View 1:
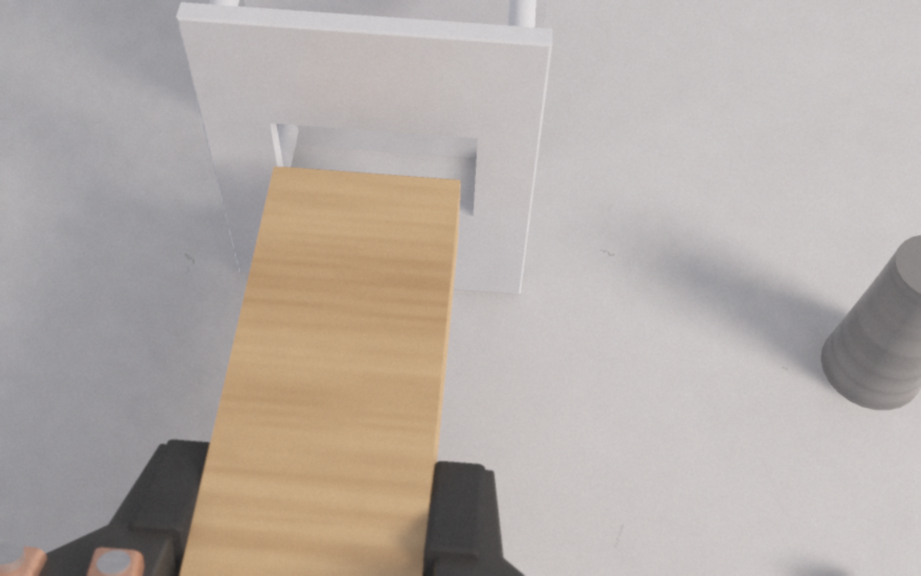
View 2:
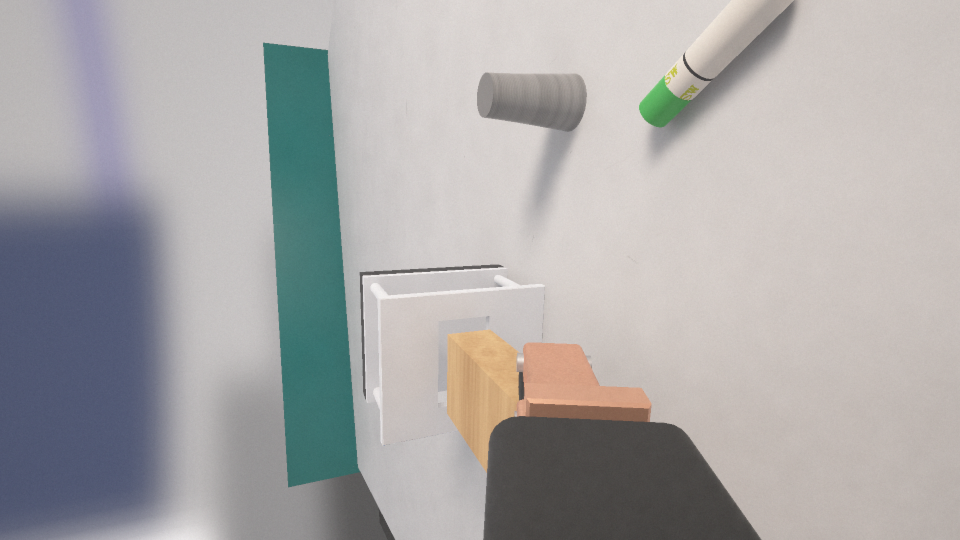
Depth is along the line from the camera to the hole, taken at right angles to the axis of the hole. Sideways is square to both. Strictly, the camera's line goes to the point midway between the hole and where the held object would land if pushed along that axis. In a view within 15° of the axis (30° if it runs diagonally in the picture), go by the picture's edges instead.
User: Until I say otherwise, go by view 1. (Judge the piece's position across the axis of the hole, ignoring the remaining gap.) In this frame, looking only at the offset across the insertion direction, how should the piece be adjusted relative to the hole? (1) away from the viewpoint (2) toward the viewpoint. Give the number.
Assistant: 1

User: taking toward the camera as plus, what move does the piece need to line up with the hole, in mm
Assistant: -1.7 mm

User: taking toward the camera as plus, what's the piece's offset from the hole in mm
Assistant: +1.7 mm
